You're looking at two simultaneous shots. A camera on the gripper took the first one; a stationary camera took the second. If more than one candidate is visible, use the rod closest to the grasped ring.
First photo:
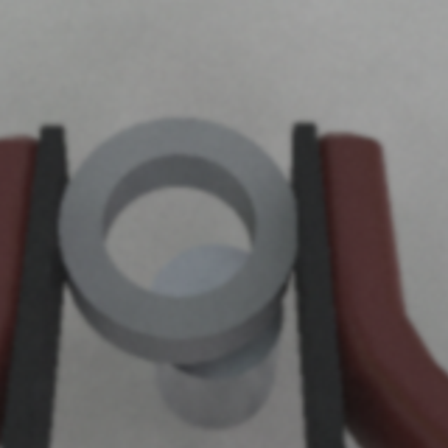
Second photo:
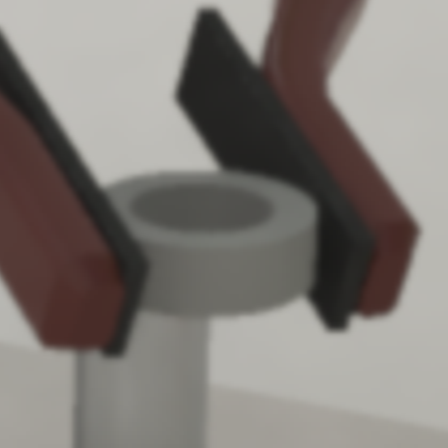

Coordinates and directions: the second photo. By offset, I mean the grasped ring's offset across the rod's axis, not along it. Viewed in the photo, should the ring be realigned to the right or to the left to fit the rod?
Left

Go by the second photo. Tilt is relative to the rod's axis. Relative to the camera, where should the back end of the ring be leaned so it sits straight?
Away from the camera

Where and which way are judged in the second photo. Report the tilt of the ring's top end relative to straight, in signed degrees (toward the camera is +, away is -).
+6°

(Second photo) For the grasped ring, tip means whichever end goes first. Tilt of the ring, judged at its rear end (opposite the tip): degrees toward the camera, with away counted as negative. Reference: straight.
6°

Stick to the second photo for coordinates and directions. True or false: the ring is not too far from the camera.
True
